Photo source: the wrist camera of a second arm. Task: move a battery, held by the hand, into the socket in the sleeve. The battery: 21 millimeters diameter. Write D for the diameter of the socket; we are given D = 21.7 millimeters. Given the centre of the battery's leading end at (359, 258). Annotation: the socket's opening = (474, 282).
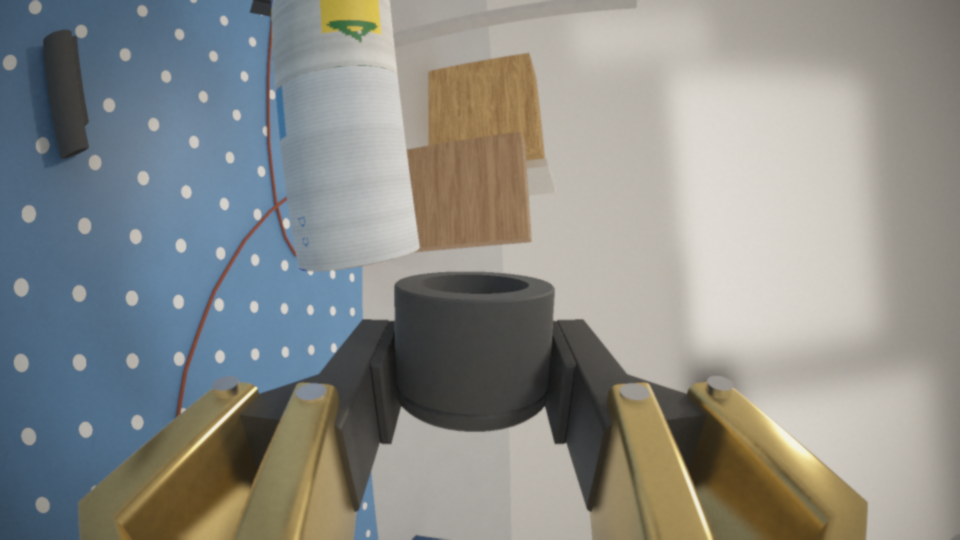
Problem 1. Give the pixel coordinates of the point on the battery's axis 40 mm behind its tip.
(332, 32)
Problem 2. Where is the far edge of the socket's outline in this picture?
(468, 274)
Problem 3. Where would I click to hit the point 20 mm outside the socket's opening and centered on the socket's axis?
(476, 181)
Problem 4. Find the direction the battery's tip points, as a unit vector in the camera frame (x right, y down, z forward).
[0.12, 0.97, 0.20]
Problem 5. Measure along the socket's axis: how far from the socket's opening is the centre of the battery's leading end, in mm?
6 mm
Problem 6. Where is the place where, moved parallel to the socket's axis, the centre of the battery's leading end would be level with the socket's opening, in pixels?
(359, 293)
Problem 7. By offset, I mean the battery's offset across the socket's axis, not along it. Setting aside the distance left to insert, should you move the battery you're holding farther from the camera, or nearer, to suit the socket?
Farther
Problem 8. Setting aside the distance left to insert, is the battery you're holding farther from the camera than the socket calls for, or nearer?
Nearer
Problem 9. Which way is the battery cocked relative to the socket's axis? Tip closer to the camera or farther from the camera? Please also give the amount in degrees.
farther, 2°
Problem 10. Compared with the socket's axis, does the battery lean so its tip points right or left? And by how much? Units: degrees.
right, 9°
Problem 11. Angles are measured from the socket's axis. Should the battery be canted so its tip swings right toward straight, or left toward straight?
Left
